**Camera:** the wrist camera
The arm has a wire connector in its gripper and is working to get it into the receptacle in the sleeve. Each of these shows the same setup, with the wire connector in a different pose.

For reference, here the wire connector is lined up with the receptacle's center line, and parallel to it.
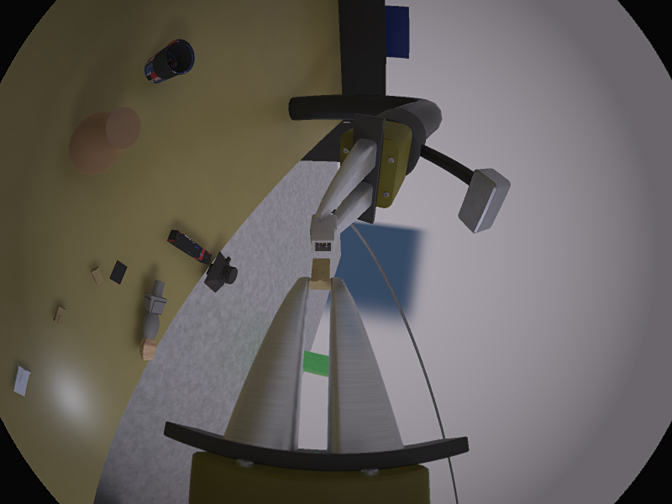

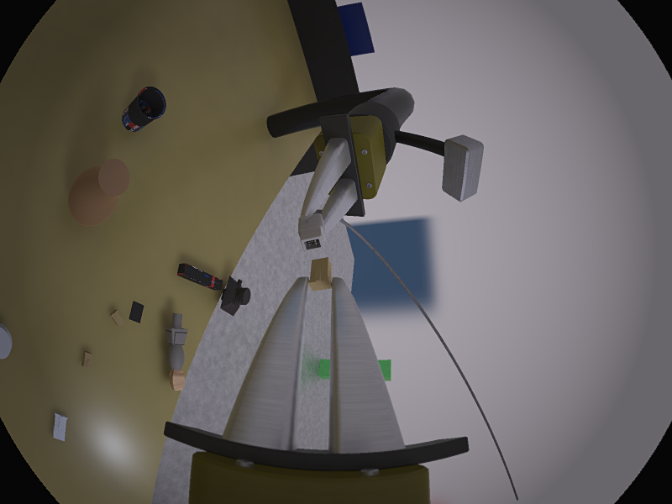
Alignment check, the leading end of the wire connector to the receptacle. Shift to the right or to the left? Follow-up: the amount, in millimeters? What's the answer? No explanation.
4.7 mm left
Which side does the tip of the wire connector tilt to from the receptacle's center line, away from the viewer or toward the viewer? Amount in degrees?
2.3° toward
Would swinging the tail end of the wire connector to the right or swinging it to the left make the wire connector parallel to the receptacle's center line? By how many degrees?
6.2° right
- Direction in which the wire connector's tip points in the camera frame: [0.01, -0.70, 0.71]

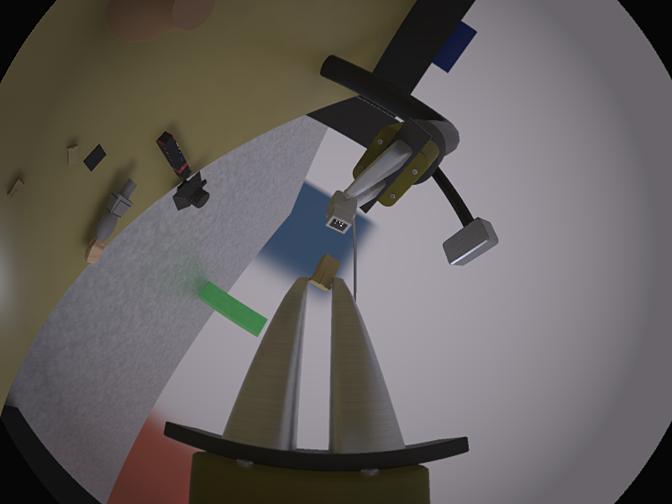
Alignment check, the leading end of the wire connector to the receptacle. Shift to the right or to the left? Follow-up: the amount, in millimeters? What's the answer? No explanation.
0.0 mm
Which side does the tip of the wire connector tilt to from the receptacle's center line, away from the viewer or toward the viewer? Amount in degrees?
14.7° toward
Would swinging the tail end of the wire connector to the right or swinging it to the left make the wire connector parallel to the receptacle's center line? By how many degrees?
13.7° right
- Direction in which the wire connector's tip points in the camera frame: [0.40, -0.82, 0.40]

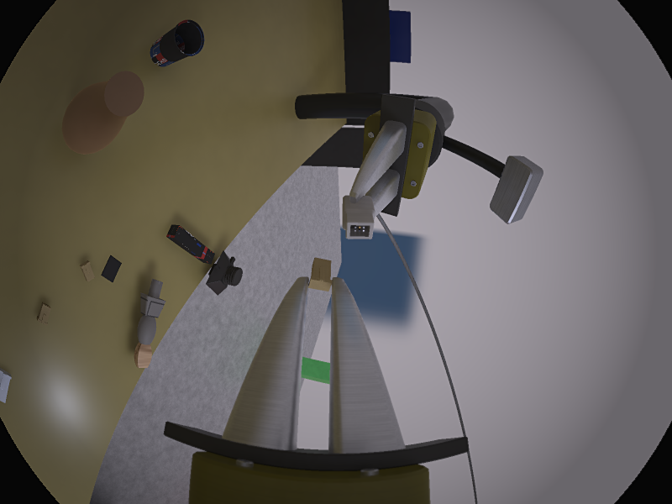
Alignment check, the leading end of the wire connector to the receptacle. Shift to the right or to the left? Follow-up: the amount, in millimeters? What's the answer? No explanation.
19.3 mm right
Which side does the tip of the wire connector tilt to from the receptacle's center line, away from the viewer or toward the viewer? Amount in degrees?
0.0°
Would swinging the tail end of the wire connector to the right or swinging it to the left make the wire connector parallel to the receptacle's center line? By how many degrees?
0.0°
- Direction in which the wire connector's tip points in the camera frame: [0.01, -0.68, 0.73]

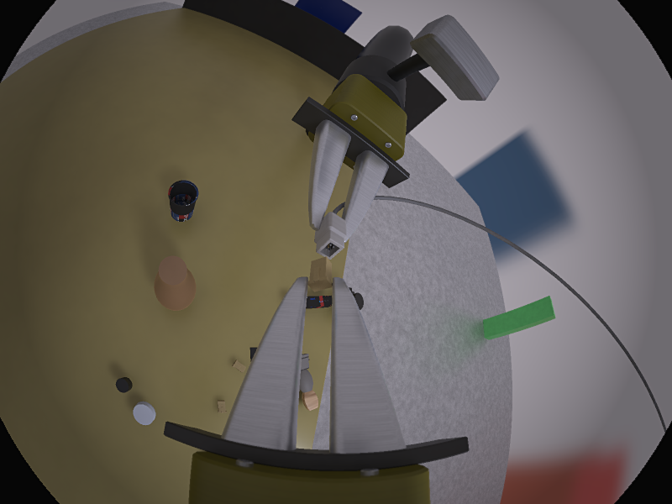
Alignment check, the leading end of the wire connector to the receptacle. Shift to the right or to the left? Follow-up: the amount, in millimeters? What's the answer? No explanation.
4.0 mm right
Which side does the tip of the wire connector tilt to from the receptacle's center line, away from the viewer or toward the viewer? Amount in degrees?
0.0°
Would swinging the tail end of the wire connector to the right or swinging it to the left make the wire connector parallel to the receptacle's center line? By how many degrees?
0.0°
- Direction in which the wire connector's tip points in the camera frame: [0.01, -0.70, 0.71]

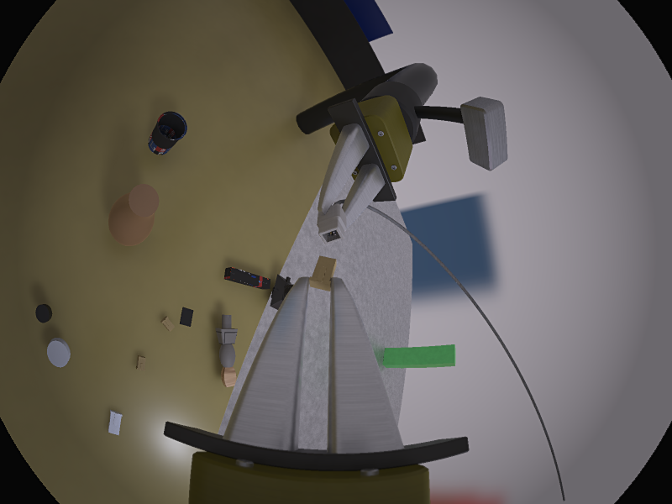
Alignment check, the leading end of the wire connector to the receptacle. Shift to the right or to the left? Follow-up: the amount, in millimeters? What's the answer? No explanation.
1.3 mm right
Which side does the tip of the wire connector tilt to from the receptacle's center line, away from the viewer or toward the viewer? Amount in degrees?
8.7° toward
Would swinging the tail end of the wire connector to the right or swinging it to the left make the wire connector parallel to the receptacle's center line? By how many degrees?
13.2° right
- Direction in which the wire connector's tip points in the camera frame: [0.24, -0.77, 0.59]

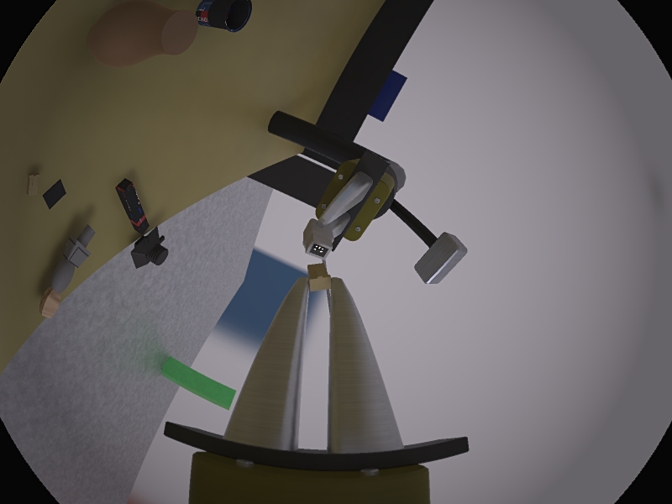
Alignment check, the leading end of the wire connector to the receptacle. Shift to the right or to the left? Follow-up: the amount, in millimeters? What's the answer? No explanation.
2.3 mm right
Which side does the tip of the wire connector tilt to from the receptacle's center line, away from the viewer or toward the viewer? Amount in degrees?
11.0° away
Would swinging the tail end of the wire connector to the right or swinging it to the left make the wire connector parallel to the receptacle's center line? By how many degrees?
7.3° left
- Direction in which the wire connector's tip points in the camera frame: [-0.22, -0.41, 0.89]

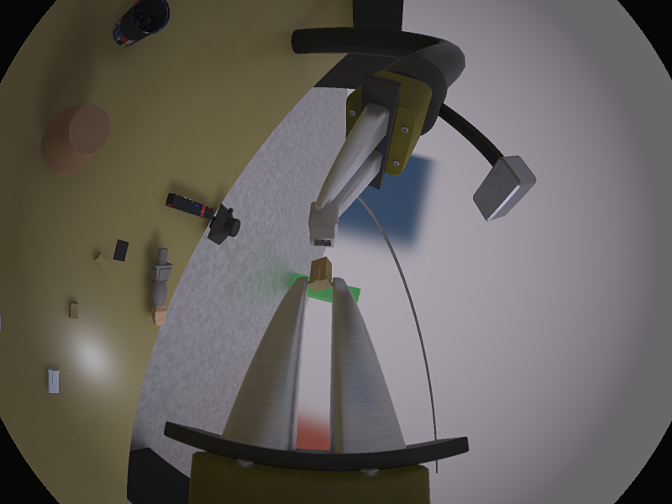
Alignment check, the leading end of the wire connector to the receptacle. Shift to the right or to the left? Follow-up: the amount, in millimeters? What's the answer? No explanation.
0.6 mm left
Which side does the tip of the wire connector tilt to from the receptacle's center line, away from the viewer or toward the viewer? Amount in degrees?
18.8° away
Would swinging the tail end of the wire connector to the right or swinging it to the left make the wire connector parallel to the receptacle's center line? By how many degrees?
0.4° left
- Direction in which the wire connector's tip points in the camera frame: [0.01, -0.70, 0.71]
